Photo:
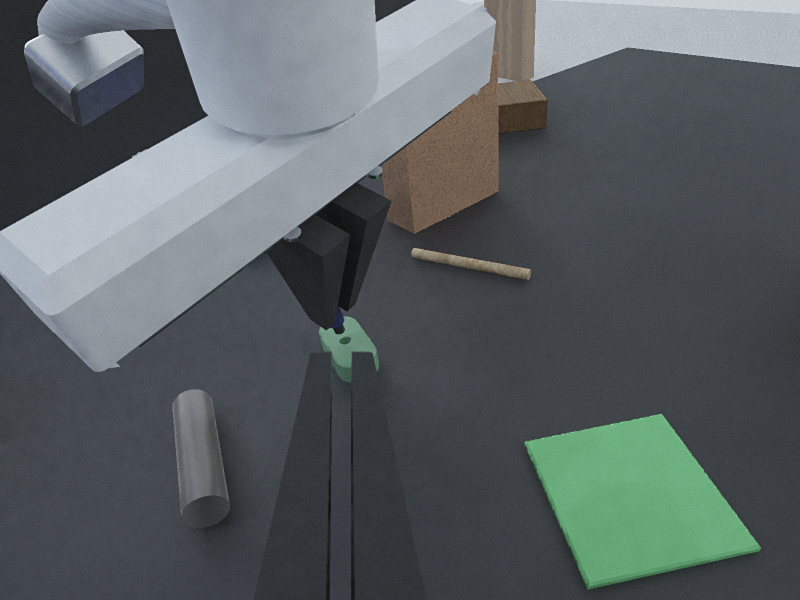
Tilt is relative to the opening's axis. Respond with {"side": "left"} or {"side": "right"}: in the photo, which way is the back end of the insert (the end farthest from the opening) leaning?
{"side": "left"}

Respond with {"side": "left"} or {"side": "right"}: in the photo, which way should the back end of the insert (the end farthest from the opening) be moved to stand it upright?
{"side": "right"}

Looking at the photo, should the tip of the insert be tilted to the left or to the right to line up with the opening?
To the left.

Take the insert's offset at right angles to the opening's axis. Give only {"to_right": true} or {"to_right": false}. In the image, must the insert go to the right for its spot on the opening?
{"to_right": true}

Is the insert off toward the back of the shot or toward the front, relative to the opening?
Toward the back

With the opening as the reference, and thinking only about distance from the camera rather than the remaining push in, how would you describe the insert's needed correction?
Closer to the camera
